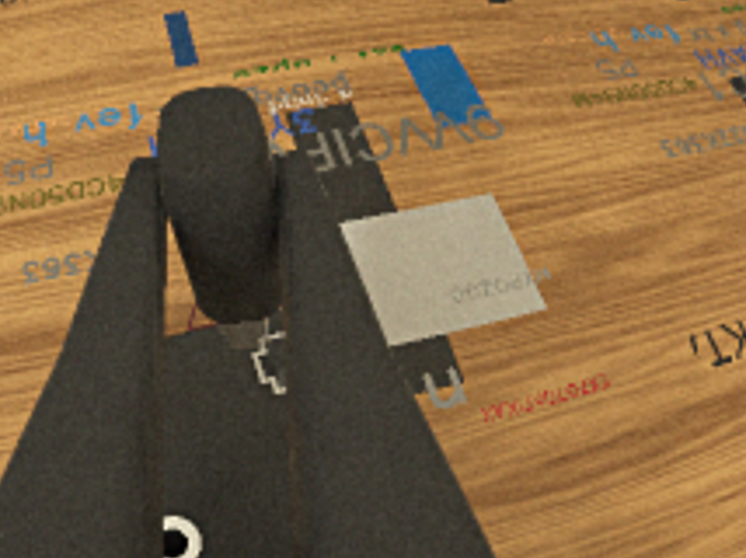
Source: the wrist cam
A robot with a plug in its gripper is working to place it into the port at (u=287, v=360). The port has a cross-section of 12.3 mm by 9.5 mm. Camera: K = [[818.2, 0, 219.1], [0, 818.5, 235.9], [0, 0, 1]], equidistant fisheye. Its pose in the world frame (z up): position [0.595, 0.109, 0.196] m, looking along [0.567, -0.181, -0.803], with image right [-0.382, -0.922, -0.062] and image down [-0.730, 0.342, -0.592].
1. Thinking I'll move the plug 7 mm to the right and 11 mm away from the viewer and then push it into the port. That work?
No. Swing the plug's back end 4.1° to the right and 2.6° away from the viewer, pivoting on its tip. Turn it 13.0° anticlockwise, as seen from its back end. Then make that move, and guide it straight in.
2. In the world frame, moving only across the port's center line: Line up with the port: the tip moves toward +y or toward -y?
-y
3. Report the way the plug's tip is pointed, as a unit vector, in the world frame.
[0.01, -0.08, -1.00]
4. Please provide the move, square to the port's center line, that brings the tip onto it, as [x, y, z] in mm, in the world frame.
[6.9, -10.8, 0.0]
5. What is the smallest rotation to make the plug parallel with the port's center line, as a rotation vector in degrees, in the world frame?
[5, 1, 0]
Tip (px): (249,320)
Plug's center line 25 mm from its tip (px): (232,243)
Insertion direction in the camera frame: [0.06, 0.59, 0.80]
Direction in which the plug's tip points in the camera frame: [0.13, 0.55, 0.82]
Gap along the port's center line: 36 mm
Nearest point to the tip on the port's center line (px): (288,269)
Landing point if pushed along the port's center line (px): (254,405)
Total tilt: 4.9°
